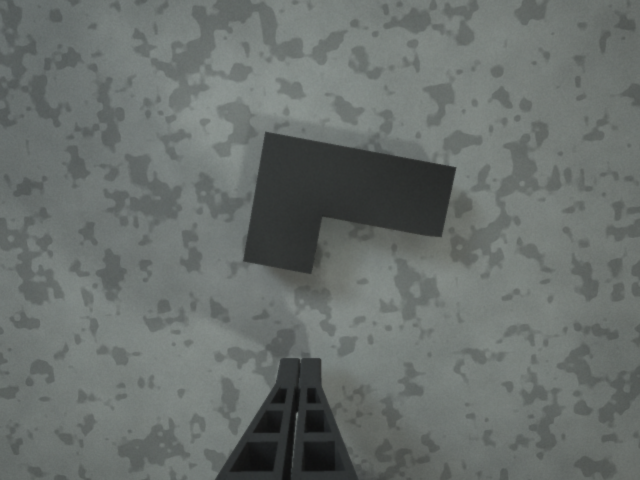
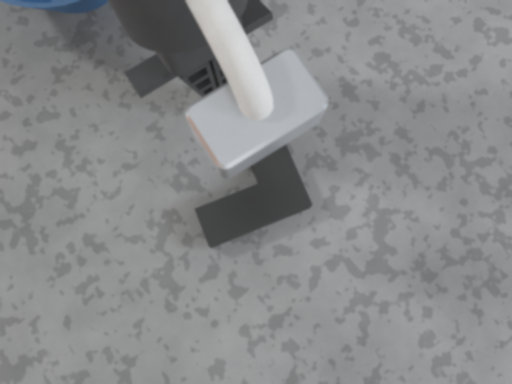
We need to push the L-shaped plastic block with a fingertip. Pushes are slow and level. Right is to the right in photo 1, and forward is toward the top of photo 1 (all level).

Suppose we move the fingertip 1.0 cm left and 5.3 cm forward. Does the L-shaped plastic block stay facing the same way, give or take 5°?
No.

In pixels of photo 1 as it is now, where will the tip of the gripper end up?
(277, 244)

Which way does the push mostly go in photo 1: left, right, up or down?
up

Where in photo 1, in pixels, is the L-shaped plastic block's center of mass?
(335, 199)
